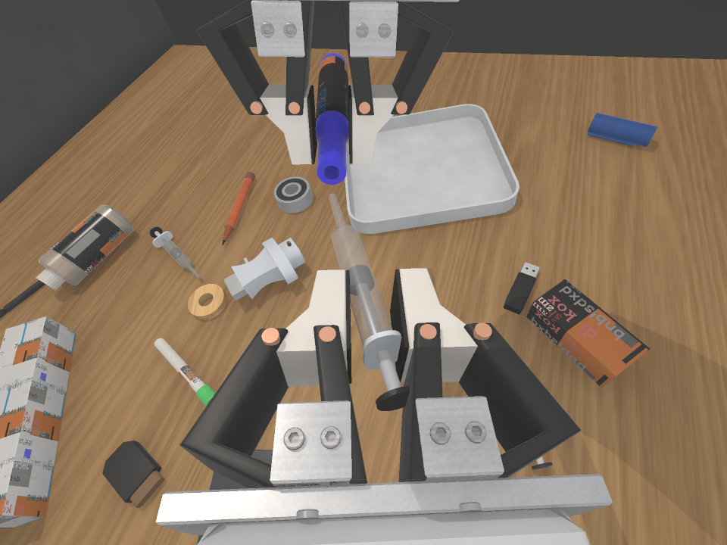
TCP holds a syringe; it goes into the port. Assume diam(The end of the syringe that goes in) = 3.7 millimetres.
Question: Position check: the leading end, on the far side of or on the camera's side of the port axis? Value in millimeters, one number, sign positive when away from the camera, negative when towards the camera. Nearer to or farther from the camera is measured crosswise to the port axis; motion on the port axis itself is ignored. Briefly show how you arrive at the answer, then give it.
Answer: Leading end at (332, 196), port at (331, 172)
Gap along the axis ≈ 10.0 mm
Pushed straight in, it lands at (332, 181)
Its miss has a component of 8.2 px away from the camera
Scale that way ≈ 1.92 px/mm
Offset = 8.2 / 1.92 = 4.3 mm
=> 4.3
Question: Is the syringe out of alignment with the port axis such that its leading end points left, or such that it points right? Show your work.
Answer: Leading end at (332, 196)
50 mm back along its center line: (362, 289)
If it were straight, that would be at (330, 294)
The difference has a component of 31.9 px right
At about 2.99 px/mm, that's 31.9 / 2.99 = 10.7 mm
Its back end leans asin(10.7 / 50) = 12° that way, so its leading end points left
=> Left
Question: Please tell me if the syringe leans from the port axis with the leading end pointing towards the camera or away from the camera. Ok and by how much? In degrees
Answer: Away, 1°
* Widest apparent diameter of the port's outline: 17 px
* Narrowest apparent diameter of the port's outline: 14 px
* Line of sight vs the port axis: 37°
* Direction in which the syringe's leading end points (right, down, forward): [-0.25, -0.75, 0.61]
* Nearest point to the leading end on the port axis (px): (331, 187)
